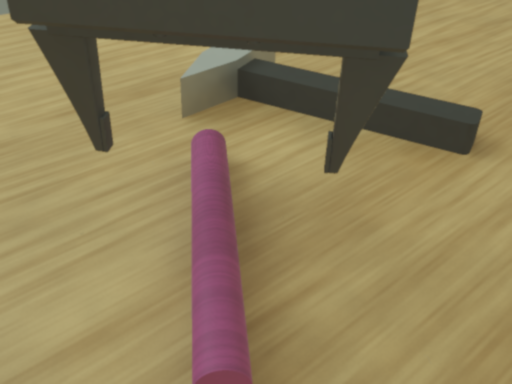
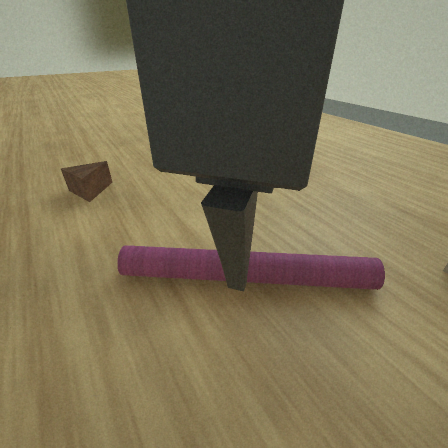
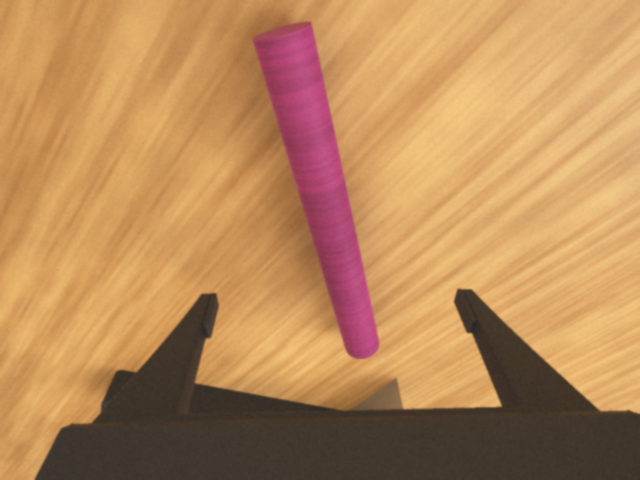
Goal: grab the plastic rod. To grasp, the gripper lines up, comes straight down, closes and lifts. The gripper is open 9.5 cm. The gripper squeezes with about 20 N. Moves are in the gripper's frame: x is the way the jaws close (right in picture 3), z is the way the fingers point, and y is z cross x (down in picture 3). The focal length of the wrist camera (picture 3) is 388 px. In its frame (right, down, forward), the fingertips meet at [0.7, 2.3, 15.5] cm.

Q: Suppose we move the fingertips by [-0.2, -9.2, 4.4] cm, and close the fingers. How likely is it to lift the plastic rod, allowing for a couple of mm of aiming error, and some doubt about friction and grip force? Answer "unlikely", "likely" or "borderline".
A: borderline

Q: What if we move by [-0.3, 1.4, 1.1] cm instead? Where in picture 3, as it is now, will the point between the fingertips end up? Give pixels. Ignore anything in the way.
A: [328, 301]

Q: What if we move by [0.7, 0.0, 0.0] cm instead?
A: [355, 296]

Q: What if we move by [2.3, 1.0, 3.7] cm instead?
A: [378, 255]

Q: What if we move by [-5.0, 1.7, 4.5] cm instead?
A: [235, 259]
